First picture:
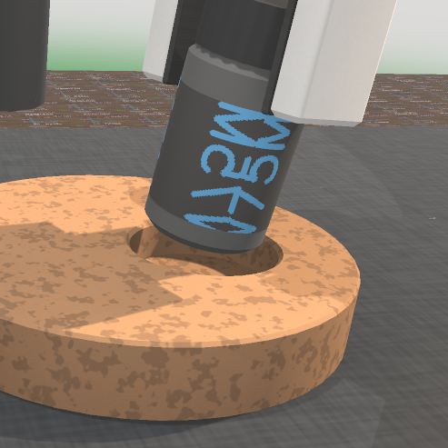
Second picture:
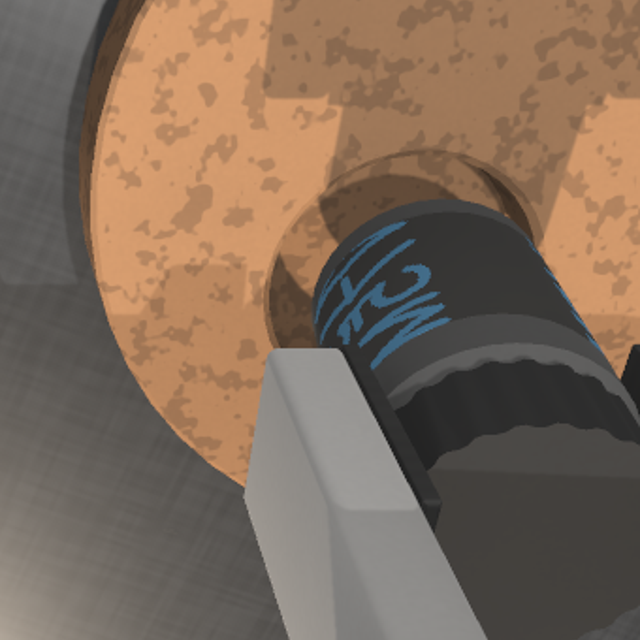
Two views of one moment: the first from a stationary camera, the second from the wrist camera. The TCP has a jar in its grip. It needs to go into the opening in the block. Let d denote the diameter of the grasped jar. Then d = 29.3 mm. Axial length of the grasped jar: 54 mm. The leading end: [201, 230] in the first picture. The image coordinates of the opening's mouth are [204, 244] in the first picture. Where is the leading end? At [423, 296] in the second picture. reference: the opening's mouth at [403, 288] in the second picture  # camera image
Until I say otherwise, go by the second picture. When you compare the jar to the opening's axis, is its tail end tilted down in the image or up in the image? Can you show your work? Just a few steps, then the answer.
Leading end at [423, 296]
50 mm back along its center line: [518, 520]
If it were straight, that would be at [594, 476]
The difference has a component of 48.8 px down in the image
At about 9.04 px/mm, that's 48.8 / 9.04 = 5.4 mm
Its tail end leans asin(5.4 / 50) = 6° that way, so its leading end points up in the image
Final answer: down
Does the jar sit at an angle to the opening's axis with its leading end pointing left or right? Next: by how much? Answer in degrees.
right, 7°
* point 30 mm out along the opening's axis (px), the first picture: [220, 120]
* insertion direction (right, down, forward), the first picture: [-0.06, 0.89, 0.46]
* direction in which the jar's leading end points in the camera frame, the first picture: [-0.21, 0.85, 0.48]
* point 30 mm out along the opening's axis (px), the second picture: [488, 378]
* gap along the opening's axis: 3.2 mm
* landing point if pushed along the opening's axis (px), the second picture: [415, 288]
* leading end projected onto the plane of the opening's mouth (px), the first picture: [199, 242]
